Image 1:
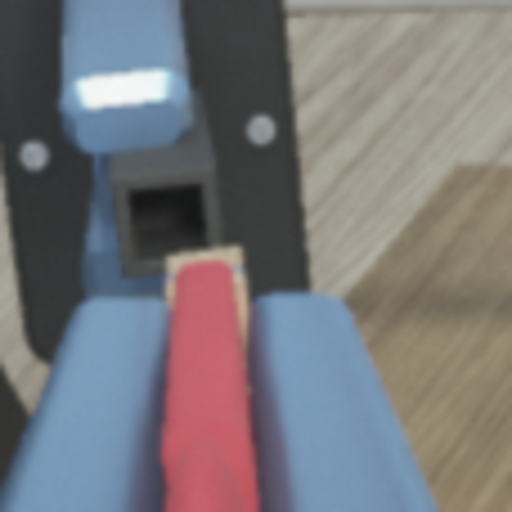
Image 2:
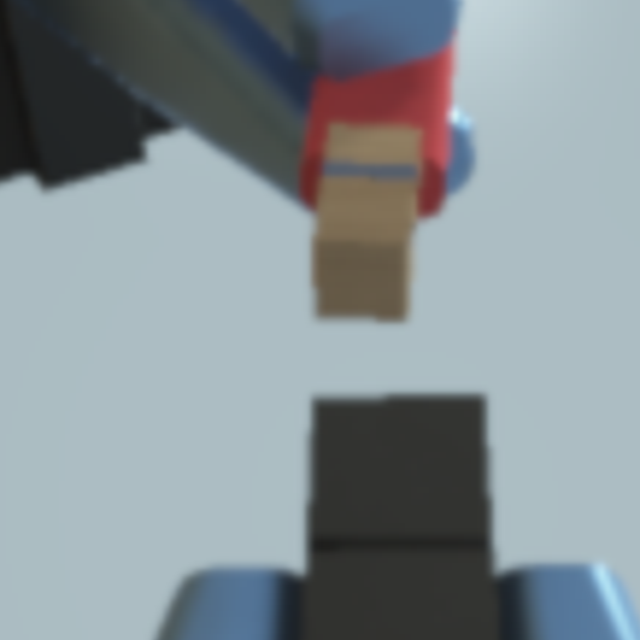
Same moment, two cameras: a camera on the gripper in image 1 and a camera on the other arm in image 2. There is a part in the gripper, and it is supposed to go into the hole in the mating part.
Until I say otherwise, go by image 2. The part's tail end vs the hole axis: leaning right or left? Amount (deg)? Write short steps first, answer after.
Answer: Tip at [360, 282]
20 mm back along its center line: [378, 140]
If it were straight, that would be at [363, 133]
The difference has a component of 15.1 px right
At about 13.08 px/mm, that's 15.1 / 13.08 = 1.2 mm
Its tail end leans asin(1.2 / 20) = 3° that way, so its tip points left
Answer: 3° right
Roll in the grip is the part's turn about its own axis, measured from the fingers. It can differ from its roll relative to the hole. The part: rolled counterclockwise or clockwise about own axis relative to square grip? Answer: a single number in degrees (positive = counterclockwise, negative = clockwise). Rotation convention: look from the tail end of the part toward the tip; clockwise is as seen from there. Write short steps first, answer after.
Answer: Across its tip, its midline runs from [312, 279] to [409, 284]
Square in the fingers, that would run from [312, 284] to [409, 279]
So it's rolled about 7° counterclockwise
Answer: 7
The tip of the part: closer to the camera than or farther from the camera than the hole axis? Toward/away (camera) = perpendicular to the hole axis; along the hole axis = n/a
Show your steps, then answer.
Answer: Image 2: tip at [360, 282], hole at [399, 458]
Image 1: tip at [209, 285], hole at [168, 223]
Let g be the gap along the axis, d the offset away from image 2's camera, and s the offset to the right in image 2
s ≈ -2.6 mm
In image 2 it looks 12.3 mm out along the axis: 0.63 g - 0.78 d - 0.01 s = 12.3
In image 1 it looks 3.5 mm across the axis (right is positive): -1.0 d - 0.05 s = 3.5
Solving: g = 15.3 mm, d = -3.4 mm
Answer: closer
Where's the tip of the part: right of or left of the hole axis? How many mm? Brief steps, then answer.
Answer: Tip at [360, 282], hole at [399, 458]
Gap along the axis ≈ 15.3 mm
Pushed straight in, it lands at [359, 417]
Its miss has a component of 40.0 px left
Scale that way ≈ 15.49 px/mm
Offset = 40.0 / 15.49 = 2.6 mm
Answer: 2.6 mm left
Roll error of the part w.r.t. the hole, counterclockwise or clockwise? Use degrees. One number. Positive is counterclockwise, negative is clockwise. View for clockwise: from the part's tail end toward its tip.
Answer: 2
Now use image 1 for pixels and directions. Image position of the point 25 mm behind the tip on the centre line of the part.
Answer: [210, 357]
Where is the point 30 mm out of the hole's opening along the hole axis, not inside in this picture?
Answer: [174, 310]
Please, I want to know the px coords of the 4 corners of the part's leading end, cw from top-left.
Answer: [169, 255], [240, 246], [249, 314], [179, 323]
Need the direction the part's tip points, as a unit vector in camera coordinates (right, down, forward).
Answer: [0.00, -0.20, 0.98]
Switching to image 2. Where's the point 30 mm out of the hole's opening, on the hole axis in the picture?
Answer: [396, 208]
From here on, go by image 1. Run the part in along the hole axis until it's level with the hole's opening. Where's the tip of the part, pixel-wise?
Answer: [203, 243]
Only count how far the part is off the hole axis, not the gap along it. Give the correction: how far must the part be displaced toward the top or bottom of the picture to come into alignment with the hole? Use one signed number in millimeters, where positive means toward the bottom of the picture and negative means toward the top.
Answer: -2.2 mm
